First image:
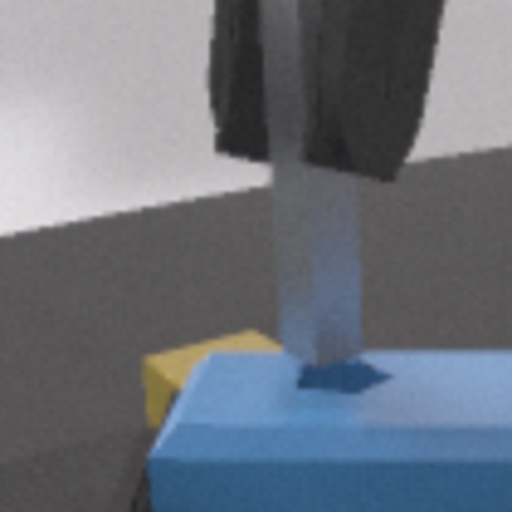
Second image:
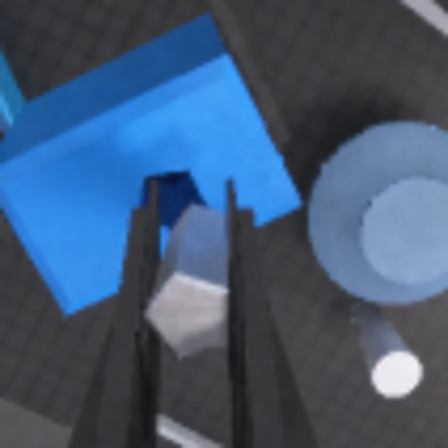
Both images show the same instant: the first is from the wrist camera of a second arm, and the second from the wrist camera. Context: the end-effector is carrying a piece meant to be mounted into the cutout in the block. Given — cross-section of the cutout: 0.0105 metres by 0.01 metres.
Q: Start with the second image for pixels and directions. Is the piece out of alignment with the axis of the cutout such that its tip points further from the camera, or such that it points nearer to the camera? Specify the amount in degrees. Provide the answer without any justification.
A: 12 degrees further

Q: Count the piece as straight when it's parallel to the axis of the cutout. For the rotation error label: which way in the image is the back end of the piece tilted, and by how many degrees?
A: Left, 3°

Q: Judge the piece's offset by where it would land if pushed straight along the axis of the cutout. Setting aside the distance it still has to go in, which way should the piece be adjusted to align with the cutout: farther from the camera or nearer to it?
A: Nearer

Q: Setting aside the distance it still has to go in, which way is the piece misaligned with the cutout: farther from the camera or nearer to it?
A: Farther

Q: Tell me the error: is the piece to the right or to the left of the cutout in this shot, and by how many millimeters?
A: To the right, 4.1 millimeters

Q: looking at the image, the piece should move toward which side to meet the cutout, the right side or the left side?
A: the left side

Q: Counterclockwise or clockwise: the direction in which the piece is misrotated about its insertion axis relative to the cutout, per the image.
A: clockwise

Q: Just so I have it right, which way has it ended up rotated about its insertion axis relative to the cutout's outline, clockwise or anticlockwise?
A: Clockwise

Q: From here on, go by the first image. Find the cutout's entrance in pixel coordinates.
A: (341, 376)

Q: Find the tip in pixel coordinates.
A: (324, 349)

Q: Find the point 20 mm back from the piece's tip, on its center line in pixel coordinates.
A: (316, 178)

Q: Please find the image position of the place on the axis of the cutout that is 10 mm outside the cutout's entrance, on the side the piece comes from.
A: (339, 283)

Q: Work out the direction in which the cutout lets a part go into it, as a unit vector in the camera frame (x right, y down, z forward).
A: [0.00, 0.95, 0.31]

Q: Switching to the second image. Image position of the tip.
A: (201, 231)

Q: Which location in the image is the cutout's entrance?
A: (171, 201)

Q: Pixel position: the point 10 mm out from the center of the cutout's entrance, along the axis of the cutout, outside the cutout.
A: (172, 223)

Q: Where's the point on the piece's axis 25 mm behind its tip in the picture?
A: (197, 264)

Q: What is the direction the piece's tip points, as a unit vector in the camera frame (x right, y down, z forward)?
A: [0.02, -0.08, 1.00]

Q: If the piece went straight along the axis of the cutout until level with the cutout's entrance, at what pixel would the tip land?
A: (201, 229)

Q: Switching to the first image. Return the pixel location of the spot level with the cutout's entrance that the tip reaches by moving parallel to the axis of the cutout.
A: (325, 357)
